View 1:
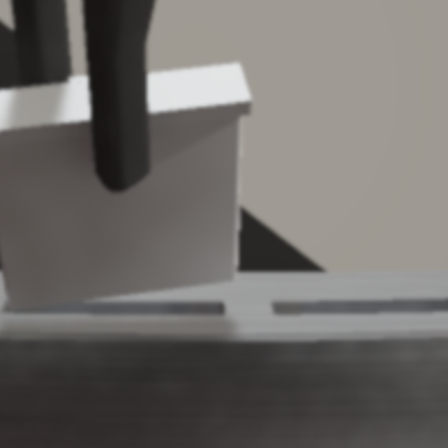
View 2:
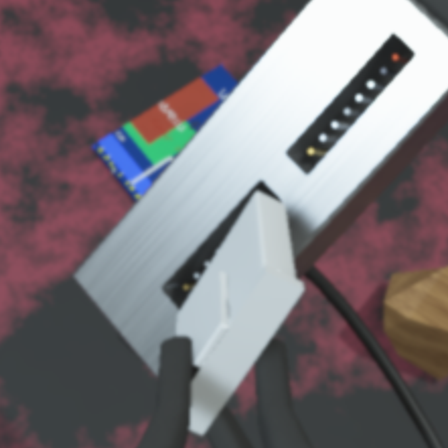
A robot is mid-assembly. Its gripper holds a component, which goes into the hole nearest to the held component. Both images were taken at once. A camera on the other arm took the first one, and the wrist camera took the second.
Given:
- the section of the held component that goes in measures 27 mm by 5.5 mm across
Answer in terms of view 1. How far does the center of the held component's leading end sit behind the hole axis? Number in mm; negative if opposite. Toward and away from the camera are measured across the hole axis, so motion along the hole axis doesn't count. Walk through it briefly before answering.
View 1: leading end at (120, 279), hole at (113, 307)
View 2: leading end at (229, 262), hole at (220, 246)
Let g be the gap along the axis, d the offset away from view 1's camera, and s the offset to the right in view 1
s ≈ 1.0 mm
In view 1 it looks 3.3 mm out along the axis: 0.96 g + 0.29 d = 3.3
In view 2 it looks 2.8 mm across the axis (down is positive): -0.77 d - 0.64 s = 2.8
Solving: g = 4.8 mm, d = -4.5 mm
Answer: -4.5
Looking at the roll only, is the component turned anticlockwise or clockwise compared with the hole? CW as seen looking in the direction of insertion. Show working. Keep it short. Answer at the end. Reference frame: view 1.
Across its leading end, its midline runs from (7, 293) to (233, 264)
Matched to the hole, that would run from (7, 278) to (235, 279)
So it's rolled about 10° anticlockwise
Answer: Anticlockwise
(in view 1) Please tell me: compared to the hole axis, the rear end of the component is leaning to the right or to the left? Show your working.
Leading end at (120, 279)
10 mm back along its center line: (116, 222)
If it were straight, that would be at (119, 196)
The difference has a component of 3.5 px to the left
At about 8.75 px/mm, that's 3.5 / 8.75 = 0.4 mm
Its rear end leans asin(0.4 / 10) = 2° that way, so its leading end points to the right
Answer: Left
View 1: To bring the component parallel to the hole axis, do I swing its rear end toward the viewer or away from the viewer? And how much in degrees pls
34 deg away
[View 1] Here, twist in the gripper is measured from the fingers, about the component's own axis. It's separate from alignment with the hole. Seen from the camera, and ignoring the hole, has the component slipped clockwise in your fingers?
Yes
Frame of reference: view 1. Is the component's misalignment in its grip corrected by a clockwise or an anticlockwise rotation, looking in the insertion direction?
Anticlockwise
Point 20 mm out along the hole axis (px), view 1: (111, 146)
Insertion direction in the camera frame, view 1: [0.00, 0.99, 0.11]
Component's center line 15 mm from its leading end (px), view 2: (231, 308)
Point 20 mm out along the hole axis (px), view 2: (164, 254)
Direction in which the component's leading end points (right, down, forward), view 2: [0.01, -0.34, 0.94]
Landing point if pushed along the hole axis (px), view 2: (241, 260)
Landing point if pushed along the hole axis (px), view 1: (121, 318)
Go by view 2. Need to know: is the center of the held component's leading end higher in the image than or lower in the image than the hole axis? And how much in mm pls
2.8 mm lower
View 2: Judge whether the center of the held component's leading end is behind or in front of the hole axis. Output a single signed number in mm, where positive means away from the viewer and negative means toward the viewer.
-3.5
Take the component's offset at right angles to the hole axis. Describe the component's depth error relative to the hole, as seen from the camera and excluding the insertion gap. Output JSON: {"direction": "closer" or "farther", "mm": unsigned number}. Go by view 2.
{"direction": "closer", "mm": 3.5}
